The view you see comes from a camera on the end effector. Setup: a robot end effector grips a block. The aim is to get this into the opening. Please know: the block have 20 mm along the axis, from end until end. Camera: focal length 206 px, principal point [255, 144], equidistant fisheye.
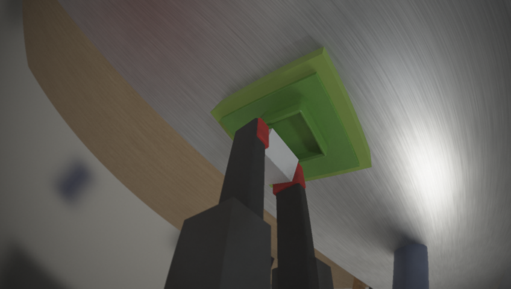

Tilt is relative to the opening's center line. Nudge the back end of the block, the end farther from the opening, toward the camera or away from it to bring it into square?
Toward the camera
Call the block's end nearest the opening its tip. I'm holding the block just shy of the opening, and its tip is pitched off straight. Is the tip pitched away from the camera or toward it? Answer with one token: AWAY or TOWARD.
TOWARD
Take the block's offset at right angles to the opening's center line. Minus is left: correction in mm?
12.2 mm
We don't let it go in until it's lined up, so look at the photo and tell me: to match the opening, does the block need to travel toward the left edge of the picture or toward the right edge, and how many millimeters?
Toward the right edge, 12.2 mm
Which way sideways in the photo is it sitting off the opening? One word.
left
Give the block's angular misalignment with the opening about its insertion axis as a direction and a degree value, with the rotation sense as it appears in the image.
anticlockwise 3 deg
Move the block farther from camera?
No
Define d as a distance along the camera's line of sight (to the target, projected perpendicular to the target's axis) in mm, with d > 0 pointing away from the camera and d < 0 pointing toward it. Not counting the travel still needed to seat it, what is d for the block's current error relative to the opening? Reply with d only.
5.0
